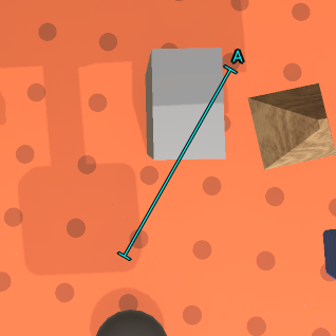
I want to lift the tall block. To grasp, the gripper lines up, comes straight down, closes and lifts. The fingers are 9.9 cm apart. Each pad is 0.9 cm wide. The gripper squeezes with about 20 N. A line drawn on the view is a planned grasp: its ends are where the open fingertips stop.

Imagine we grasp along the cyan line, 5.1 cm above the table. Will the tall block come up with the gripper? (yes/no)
no
